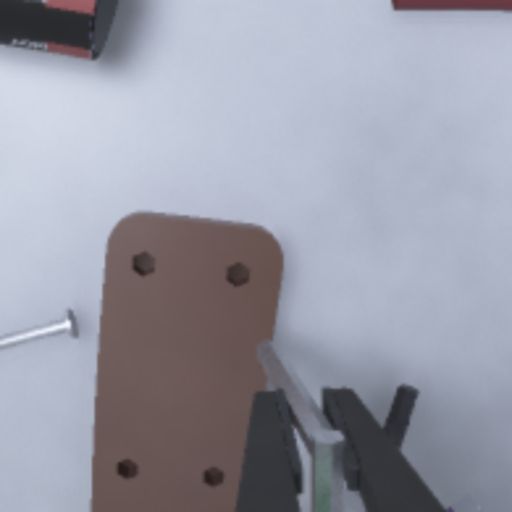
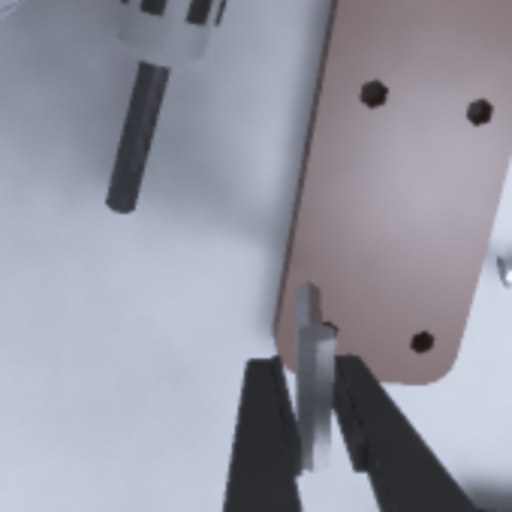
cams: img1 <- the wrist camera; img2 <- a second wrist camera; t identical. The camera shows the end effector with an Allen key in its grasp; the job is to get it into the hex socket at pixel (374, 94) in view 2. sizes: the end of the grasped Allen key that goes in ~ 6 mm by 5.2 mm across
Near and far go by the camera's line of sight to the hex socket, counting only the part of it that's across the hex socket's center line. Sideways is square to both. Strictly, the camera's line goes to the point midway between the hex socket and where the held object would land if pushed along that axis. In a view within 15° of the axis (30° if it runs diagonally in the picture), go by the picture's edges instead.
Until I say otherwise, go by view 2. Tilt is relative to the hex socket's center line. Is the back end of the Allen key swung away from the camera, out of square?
No

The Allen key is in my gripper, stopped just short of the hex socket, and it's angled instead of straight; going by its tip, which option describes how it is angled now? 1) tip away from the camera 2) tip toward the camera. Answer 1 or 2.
1

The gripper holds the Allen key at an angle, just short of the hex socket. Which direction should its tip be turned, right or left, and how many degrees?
Left, 5 degrees

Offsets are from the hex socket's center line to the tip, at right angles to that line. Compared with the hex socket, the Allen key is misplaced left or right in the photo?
Left

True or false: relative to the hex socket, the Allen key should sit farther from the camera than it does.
False

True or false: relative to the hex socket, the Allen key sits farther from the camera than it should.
True
